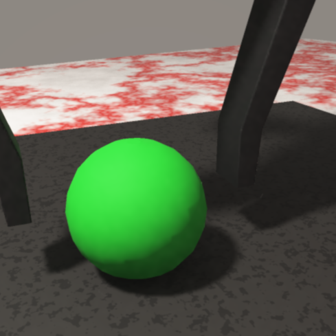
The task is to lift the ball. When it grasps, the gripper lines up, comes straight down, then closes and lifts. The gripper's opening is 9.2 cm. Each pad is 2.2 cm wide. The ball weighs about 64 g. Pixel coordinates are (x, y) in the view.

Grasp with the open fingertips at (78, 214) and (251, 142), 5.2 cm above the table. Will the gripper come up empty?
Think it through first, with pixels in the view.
Way in: clear.
The fingers overlap it by 0.3 cm from their tips.
They meet a corner or a slope.
That's too steep for friction to hold.
Answer: Yes.
